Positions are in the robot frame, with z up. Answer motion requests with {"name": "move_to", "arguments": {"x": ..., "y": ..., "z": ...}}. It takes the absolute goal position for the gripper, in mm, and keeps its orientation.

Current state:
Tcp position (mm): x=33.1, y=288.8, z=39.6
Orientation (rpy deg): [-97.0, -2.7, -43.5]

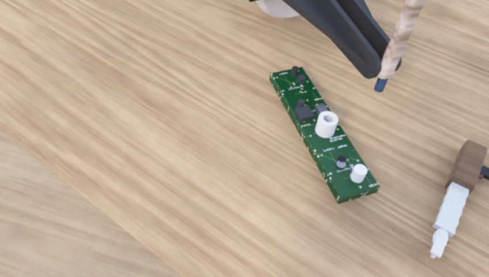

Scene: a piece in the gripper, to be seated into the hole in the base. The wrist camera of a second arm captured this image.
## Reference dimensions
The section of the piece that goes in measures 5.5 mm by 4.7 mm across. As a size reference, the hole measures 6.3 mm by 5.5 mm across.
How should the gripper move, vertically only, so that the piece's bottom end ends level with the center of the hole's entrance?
{"name": "move_to", "arguments": {"x": 33.1, "y": 288.8, "z": 30.6}}

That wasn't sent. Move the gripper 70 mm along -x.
{"name": "move_to", "arguments": {"x": -36.9, "y": 288.8, "z": 39.6}}
